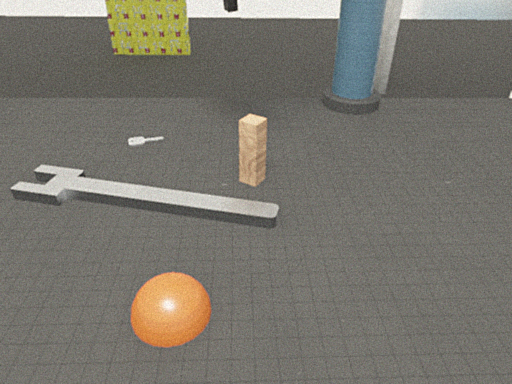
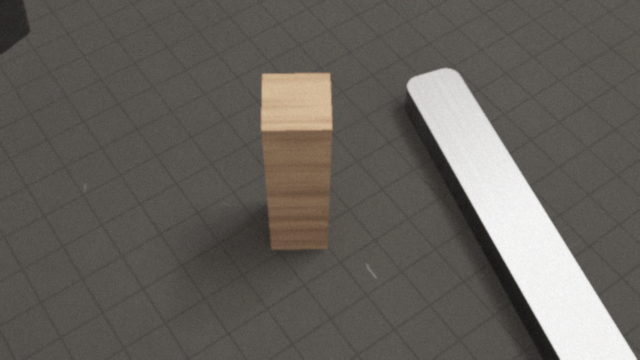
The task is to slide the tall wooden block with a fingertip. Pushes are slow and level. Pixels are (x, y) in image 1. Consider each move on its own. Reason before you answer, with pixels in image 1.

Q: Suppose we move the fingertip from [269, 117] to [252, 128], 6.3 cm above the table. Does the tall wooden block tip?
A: Center of mass: [252, 151]
The push is 6.3 cm up, and the edge of the base is 1.0 cm past the center of mass.
Tipping takes table friction over about 0.2, and most tables have more.
Answer: Yes.

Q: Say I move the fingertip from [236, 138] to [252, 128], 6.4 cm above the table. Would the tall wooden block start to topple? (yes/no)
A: Center of mass: [252, 151]
The push is 6.4 cm up, and the edge of the base is 1.0 cm past the center of mass.
Tipping takes table friction over about 0.2, and most tables have more.
Answer: yes
